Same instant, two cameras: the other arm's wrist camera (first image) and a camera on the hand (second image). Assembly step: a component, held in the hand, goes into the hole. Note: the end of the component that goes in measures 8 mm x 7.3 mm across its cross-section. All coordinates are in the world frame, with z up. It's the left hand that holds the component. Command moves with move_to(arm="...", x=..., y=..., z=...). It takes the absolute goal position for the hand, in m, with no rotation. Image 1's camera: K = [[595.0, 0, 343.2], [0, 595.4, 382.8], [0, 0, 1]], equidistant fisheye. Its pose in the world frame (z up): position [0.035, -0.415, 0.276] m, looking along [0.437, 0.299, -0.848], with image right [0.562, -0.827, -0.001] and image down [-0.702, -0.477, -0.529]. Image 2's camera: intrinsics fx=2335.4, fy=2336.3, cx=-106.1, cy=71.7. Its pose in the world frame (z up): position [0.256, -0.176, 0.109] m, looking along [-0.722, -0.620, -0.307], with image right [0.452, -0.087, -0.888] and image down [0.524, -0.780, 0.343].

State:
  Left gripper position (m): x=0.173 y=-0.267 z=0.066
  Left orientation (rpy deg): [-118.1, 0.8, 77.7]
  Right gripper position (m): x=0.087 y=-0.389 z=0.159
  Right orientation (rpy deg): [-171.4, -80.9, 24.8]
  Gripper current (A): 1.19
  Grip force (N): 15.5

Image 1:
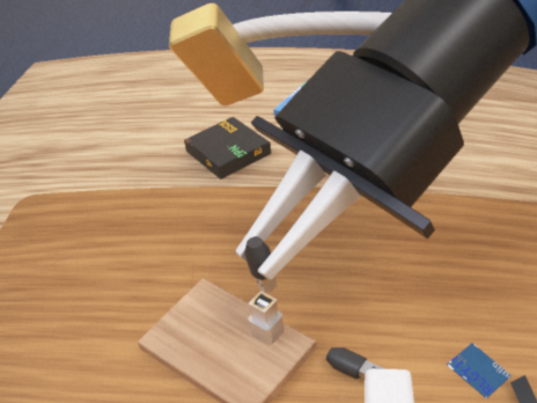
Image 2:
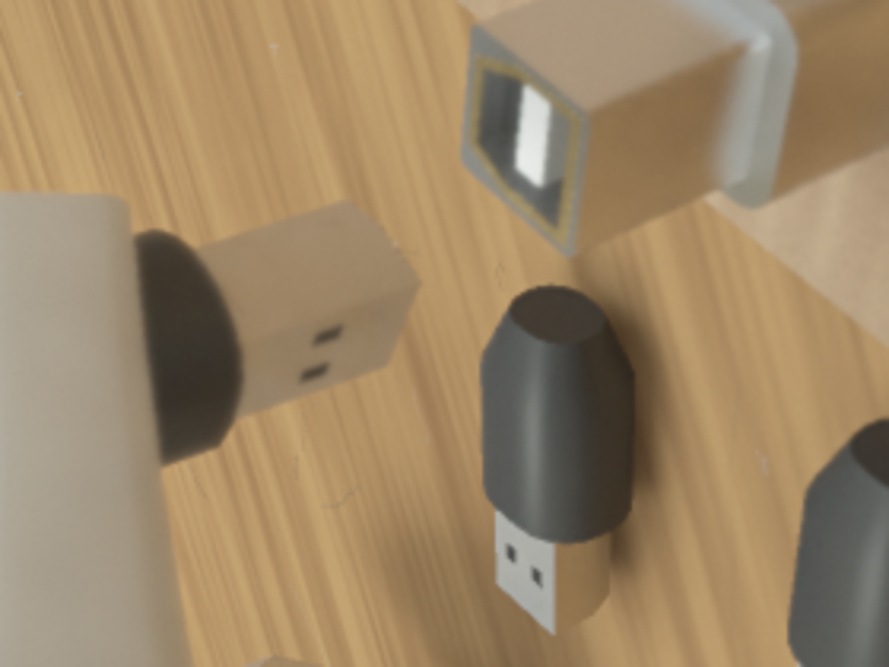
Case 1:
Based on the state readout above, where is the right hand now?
x=0.087 y=-0.389 z=0.159

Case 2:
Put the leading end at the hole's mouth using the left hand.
move_to(arm="left", x=0.171, y=-0.264, z=0.054)
